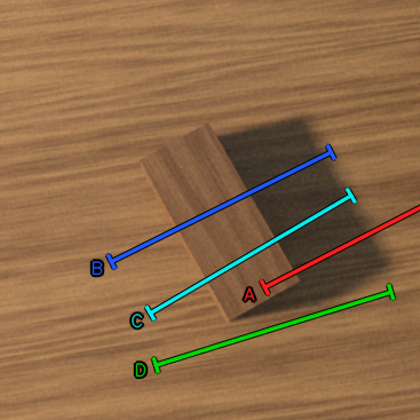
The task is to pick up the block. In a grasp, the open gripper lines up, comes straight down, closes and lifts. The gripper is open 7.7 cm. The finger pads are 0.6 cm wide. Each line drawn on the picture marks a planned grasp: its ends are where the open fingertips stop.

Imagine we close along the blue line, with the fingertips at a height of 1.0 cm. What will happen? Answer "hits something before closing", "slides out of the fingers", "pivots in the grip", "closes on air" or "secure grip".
secure grip
